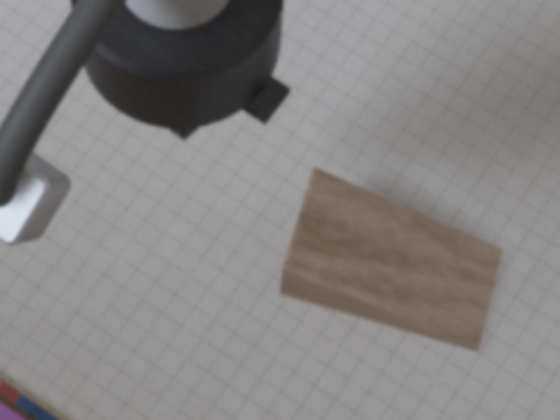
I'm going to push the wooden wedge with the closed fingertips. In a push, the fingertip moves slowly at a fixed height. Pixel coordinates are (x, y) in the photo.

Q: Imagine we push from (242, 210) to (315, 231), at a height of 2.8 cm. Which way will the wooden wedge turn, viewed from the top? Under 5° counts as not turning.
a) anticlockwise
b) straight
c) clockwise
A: b
